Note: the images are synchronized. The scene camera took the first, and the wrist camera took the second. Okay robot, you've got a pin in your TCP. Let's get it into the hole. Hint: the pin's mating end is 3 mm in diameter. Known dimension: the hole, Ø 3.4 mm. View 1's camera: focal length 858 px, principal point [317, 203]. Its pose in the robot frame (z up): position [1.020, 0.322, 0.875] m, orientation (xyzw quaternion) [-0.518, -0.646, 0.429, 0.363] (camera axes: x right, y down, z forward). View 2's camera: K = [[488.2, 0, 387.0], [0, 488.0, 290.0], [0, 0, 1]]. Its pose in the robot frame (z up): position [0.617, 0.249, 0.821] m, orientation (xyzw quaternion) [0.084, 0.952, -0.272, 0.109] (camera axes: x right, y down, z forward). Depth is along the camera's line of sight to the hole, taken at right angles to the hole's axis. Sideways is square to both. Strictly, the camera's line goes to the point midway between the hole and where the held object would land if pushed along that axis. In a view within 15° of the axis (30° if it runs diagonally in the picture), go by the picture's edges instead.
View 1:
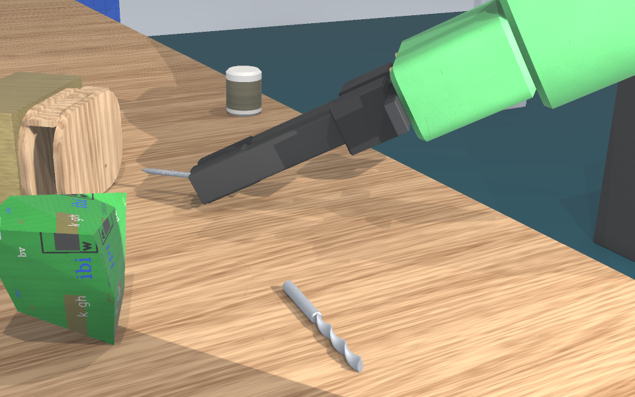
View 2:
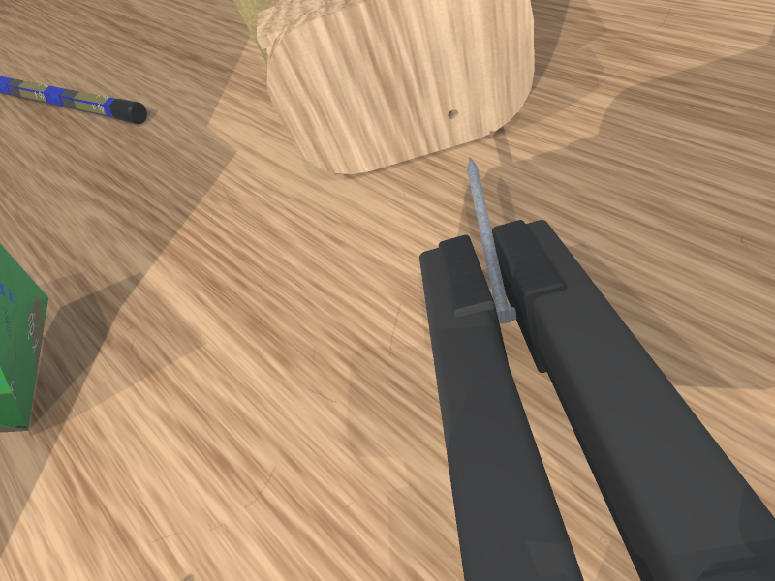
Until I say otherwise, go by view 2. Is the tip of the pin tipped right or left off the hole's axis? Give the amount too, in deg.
5 deg right
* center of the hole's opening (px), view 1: [105, 167]
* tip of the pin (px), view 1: [141, 170]
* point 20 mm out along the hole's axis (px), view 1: [140, 170]
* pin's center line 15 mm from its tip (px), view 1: [167, 172]
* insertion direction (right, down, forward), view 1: [-0.99, -0.08, 0.15]
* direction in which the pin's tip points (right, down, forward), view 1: [-0.97, -0.11, 0.22]
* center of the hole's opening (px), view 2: [453, 114]
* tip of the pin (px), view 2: [469, 157]
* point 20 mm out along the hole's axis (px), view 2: [467, 158]
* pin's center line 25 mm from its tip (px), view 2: [484, 224]
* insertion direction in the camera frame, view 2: [-0.14, -0.83, 0.54]
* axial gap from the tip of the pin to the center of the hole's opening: 20.1 mm
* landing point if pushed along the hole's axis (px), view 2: [455, 113]
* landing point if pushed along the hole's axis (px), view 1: [106, 167]

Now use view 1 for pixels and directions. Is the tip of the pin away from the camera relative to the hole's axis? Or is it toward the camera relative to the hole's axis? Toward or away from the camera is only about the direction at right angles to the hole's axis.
away
